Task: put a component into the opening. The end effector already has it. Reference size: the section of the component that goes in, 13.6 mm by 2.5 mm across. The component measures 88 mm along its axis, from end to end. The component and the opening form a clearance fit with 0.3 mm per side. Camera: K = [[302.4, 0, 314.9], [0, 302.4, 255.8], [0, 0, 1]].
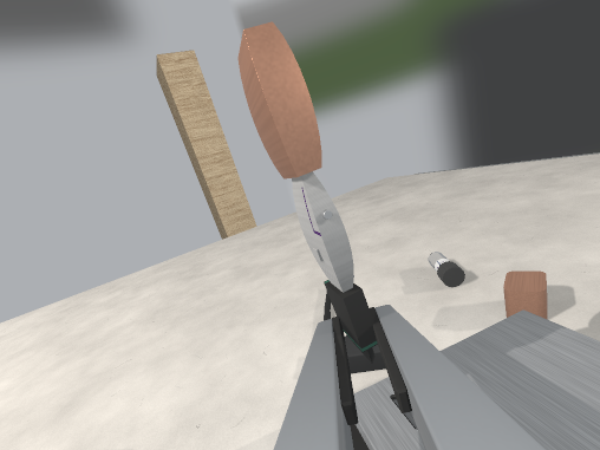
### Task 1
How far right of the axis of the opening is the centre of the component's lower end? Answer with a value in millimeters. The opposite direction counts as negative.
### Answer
-8

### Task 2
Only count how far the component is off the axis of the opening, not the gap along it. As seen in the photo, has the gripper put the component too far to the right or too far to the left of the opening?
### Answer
It has put it too far to the left.

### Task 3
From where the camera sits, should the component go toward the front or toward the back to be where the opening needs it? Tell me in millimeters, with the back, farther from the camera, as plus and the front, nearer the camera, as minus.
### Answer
-6 mm

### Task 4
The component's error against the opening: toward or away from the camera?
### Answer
Away

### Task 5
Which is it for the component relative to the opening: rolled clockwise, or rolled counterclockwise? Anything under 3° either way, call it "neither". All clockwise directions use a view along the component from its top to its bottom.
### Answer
neither

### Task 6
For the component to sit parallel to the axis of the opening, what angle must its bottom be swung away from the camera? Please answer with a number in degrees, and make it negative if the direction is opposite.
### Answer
-1

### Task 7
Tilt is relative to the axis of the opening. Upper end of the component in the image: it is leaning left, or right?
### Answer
left

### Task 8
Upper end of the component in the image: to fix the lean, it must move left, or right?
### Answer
right
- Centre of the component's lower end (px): (365, 350)
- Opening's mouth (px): (407, 409)
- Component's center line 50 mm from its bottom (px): (311, 201)
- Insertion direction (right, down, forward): [0.28, 0.91, 0.30]
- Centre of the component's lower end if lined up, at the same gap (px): (394, 357)
